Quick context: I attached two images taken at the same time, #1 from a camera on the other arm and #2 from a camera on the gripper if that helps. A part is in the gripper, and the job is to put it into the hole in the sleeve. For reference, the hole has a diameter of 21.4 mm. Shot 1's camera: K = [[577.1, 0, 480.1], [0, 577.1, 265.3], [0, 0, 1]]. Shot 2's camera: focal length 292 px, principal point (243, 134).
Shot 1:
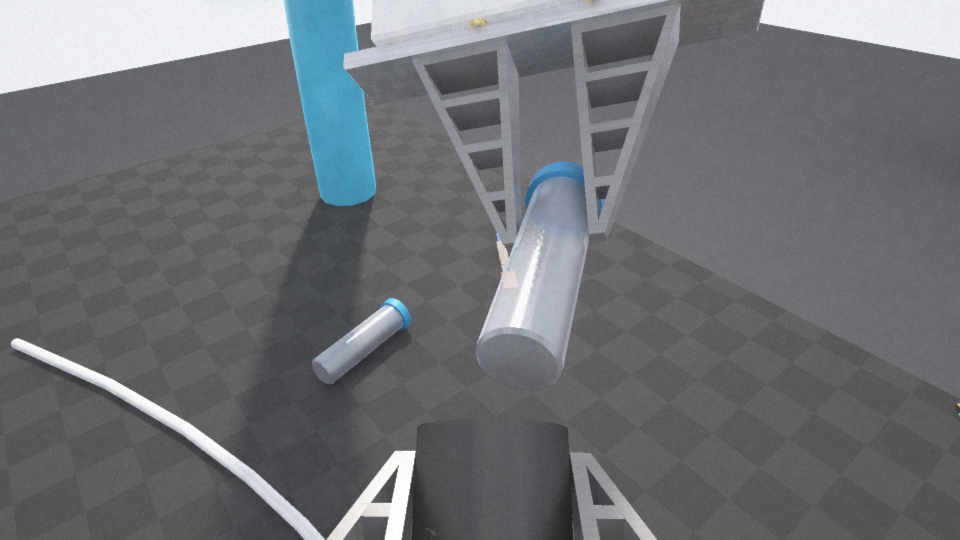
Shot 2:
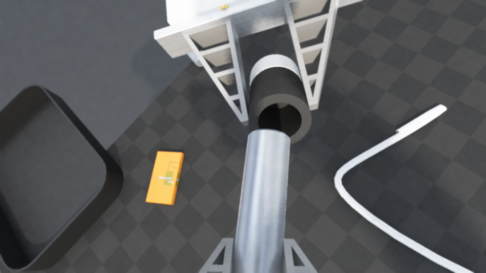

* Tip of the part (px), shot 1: (517, 363)
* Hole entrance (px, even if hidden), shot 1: (492, 429)
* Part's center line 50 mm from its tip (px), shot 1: (555, 231)
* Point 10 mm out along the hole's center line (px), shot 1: (492, 380)
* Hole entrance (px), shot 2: (279, 121)
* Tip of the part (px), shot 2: (269, 136)
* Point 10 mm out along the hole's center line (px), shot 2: (281, 133)
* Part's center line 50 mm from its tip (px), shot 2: (257, 255)
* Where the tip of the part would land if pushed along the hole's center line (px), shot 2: (268, 120)
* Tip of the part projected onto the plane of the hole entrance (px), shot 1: (518, 428)
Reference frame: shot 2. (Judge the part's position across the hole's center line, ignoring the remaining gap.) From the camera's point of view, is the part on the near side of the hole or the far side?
The near side.
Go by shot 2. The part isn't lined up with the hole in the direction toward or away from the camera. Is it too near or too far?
Too near
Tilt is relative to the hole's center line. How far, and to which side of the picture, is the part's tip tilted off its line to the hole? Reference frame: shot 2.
9° to the right
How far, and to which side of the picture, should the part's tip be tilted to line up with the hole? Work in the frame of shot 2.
9° to the left
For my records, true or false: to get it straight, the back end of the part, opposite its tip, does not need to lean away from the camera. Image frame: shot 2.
True
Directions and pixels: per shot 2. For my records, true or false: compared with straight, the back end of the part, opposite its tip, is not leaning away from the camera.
False
